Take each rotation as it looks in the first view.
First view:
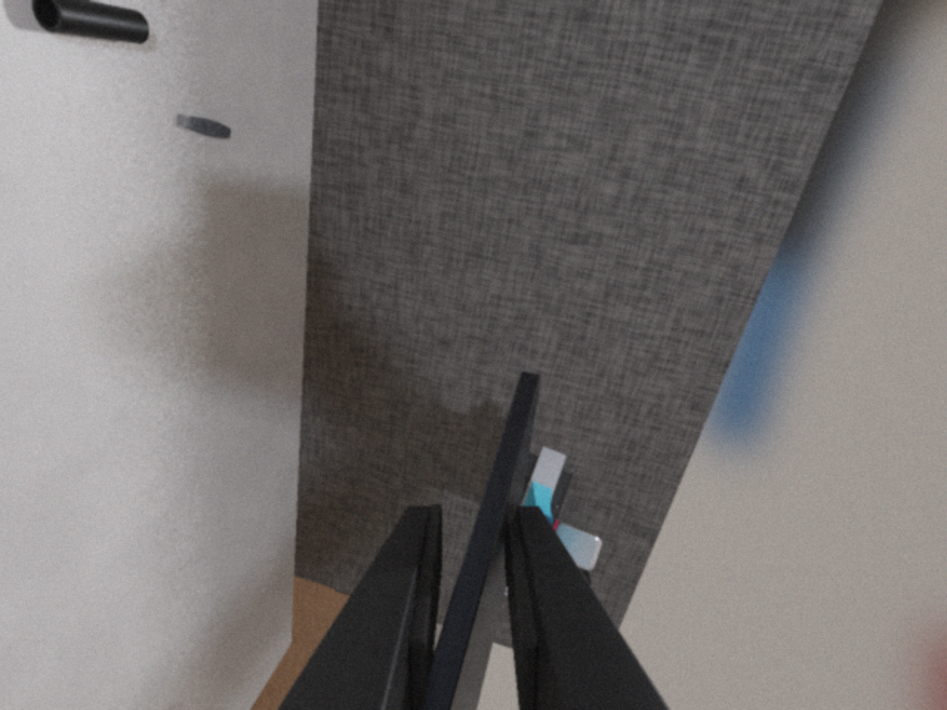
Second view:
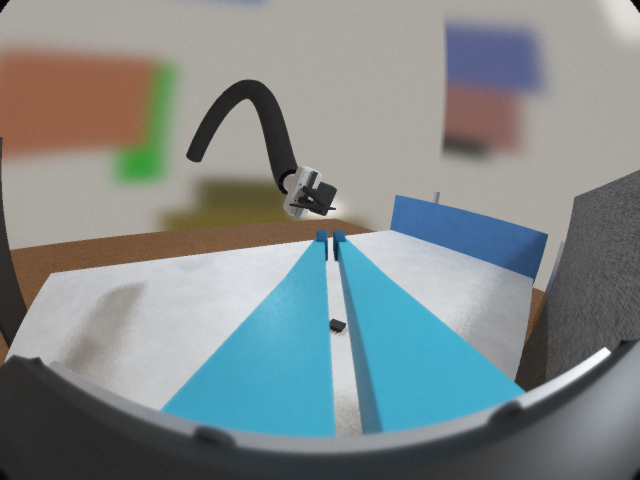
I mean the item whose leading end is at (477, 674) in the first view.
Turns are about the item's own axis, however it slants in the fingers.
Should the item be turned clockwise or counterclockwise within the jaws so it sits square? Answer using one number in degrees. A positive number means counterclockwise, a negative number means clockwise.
16
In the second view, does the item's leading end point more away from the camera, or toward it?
Toward
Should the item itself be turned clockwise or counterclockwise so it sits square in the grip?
Counterclockwise
